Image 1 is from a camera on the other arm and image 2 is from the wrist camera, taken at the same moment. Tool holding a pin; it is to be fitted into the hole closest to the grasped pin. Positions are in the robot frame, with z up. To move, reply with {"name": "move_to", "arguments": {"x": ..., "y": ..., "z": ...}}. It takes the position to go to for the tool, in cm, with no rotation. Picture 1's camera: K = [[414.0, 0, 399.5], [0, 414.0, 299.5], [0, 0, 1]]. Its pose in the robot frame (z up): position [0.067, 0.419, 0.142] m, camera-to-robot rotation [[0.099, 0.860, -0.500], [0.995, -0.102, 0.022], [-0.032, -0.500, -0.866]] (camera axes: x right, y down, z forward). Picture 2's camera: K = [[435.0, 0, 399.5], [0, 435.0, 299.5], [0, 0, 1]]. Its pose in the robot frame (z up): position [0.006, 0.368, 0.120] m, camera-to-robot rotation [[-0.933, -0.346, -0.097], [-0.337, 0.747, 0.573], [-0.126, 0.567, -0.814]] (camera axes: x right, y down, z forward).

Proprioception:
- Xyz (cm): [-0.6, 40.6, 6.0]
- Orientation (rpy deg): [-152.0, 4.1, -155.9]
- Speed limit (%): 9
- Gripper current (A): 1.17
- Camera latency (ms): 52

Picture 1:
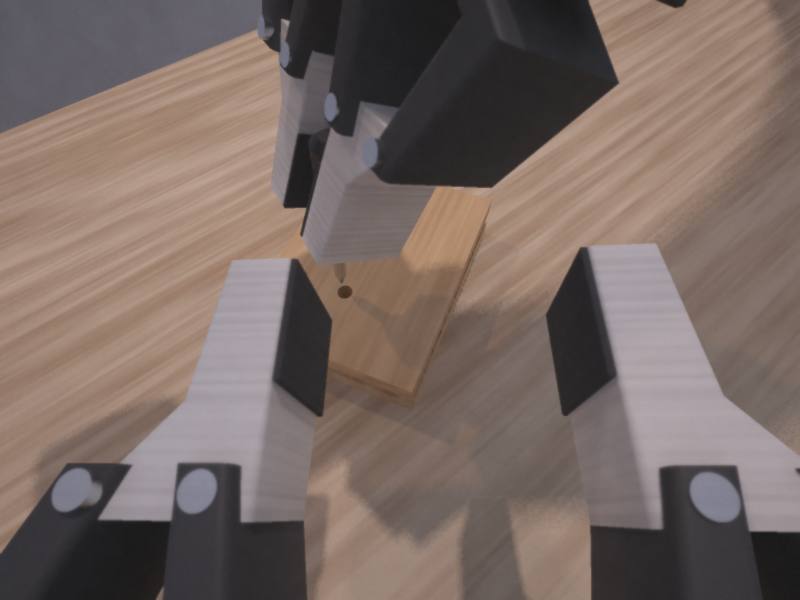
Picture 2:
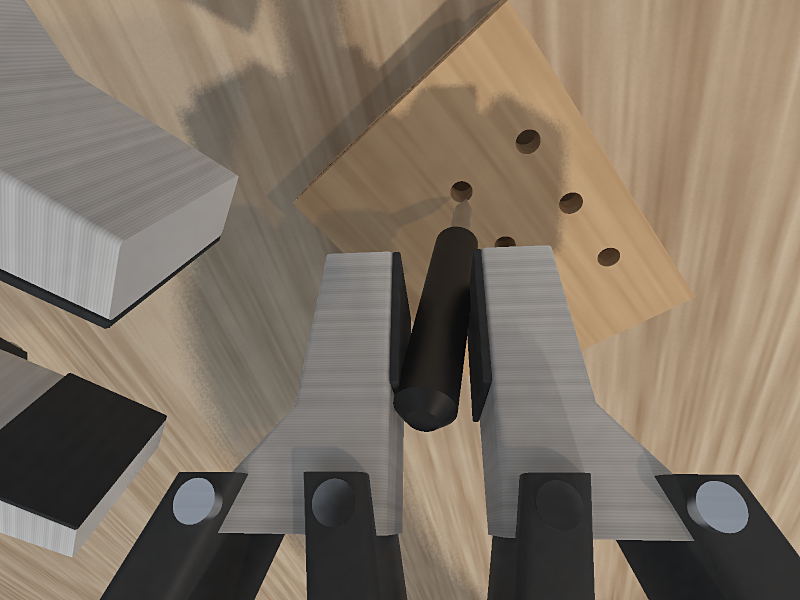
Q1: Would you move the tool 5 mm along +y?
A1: {"name": "move_to", "arguments": {"x": -0.6, "y": 41.1, "z": 6.0}}
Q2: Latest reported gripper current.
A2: 1.17 A
